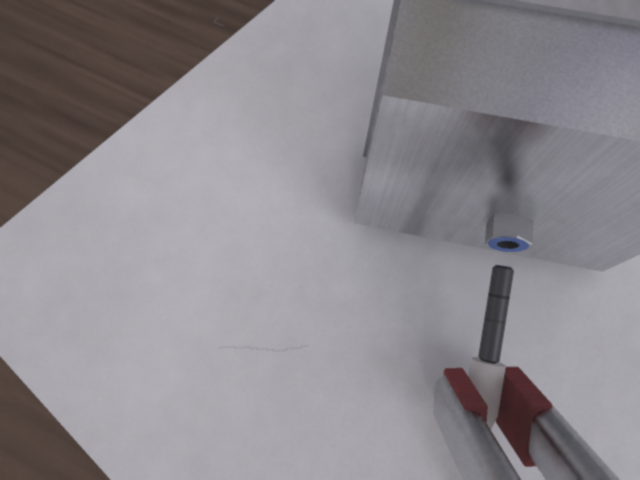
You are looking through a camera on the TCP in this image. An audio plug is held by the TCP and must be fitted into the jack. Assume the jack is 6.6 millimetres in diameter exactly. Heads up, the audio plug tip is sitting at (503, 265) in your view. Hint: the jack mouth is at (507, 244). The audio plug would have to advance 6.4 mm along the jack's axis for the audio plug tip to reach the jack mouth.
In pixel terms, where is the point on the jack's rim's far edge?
(507, 248)
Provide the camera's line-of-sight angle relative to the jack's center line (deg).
68 degrees
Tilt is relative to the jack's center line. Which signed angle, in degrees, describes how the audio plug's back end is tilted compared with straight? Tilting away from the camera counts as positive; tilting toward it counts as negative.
+18°
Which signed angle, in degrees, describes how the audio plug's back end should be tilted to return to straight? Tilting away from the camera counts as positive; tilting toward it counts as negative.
-18°
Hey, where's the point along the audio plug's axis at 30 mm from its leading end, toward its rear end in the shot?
(488, 361)
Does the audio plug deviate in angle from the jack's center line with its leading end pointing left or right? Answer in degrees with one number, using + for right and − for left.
5
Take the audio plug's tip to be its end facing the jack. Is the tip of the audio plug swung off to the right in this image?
Yes.
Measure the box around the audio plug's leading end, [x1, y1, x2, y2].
[496, 264, 511, 267]
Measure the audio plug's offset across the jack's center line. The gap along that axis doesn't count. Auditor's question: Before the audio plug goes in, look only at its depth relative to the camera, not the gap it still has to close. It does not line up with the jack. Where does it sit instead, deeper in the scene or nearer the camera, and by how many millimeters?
Deeper in the scene, 1.8 mm
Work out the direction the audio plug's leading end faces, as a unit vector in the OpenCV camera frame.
[0.17, -0.99, 0.02]
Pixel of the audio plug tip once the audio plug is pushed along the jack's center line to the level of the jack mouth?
(505, 246)
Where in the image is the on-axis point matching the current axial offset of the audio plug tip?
(506, 264)
